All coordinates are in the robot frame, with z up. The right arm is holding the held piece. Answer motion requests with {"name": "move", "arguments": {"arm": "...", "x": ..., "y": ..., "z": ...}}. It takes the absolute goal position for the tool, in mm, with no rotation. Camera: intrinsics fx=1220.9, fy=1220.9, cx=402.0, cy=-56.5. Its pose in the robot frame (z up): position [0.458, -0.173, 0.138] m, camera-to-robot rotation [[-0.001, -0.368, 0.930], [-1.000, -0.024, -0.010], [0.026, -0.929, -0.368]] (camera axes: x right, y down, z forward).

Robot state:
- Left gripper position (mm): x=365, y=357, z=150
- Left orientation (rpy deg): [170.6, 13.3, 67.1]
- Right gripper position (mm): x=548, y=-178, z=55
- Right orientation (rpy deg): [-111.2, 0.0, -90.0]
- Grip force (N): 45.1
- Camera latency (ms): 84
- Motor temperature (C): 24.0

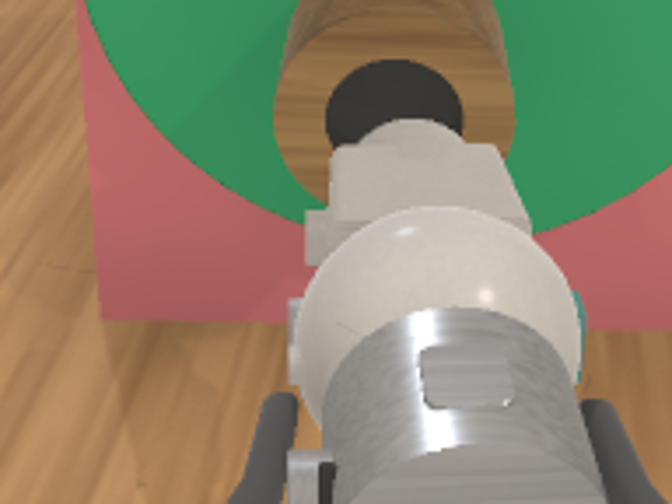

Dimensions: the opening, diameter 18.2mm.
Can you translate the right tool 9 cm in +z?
{"name": "move", "arguments": {"arm": "right", "x": 548, "y": -178, "z": 145}}
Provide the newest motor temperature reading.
24.0 C
